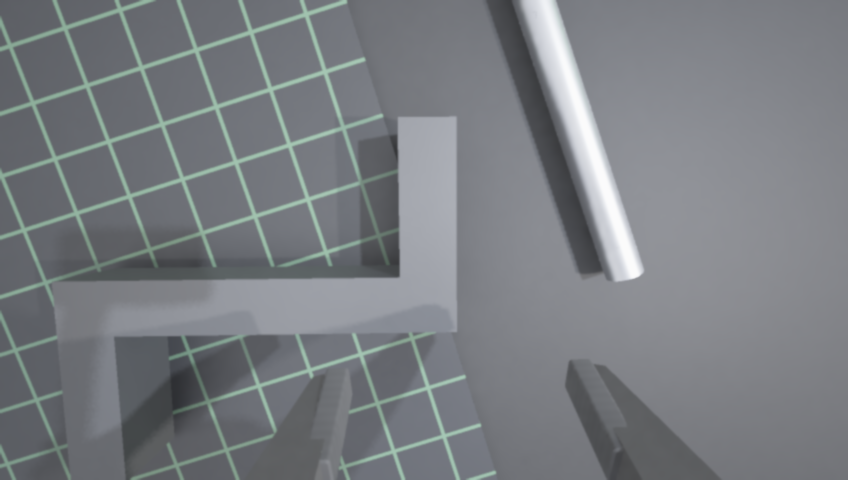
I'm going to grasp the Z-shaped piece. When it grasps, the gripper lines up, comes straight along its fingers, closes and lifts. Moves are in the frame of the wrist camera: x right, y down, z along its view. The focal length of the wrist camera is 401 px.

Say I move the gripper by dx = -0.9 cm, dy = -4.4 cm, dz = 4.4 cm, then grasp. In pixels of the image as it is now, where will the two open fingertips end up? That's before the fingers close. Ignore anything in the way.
(348, 235) and (506, 229)

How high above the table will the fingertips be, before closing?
2.9 cm

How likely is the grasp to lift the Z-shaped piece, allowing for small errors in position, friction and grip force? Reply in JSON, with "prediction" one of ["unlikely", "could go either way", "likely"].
{"prediction": "likely"}
